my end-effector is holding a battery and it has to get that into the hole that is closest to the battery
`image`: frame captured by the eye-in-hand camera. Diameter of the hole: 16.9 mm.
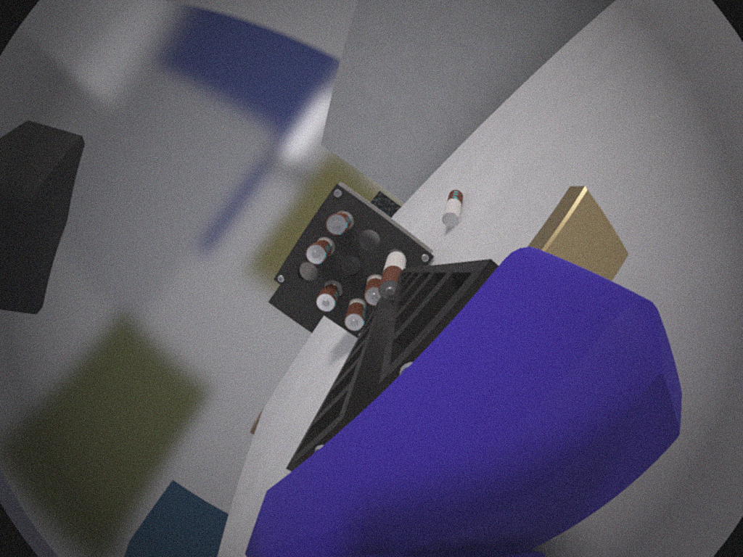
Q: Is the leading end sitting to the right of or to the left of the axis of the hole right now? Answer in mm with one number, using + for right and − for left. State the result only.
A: 1.1

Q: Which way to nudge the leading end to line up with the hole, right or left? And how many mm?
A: left, 1.1 mm

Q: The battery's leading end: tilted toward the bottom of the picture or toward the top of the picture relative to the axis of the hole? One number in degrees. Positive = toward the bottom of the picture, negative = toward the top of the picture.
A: -9

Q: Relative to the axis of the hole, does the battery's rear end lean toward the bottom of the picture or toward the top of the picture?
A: down

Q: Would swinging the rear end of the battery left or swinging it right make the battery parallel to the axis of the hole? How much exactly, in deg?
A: right, 7°

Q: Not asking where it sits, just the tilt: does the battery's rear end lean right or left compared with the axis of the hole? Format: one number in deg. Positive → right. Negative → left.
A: -7
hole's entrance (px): (394, 260)
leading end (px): (396, 260)
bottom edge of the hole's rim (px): (394, 270)
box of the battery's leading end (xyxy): [387, 251, 405, 269]
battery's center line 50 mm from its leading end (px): (390, 290)
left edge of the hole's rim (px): (383, 259)
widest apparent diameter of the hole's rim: 22 px
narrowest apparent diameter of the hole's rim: 21 px
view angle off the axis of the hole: 12°
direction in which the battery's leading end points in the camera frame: [0.14, -0.42, 0.90]
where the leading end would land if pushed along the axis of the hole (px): (396, 259)
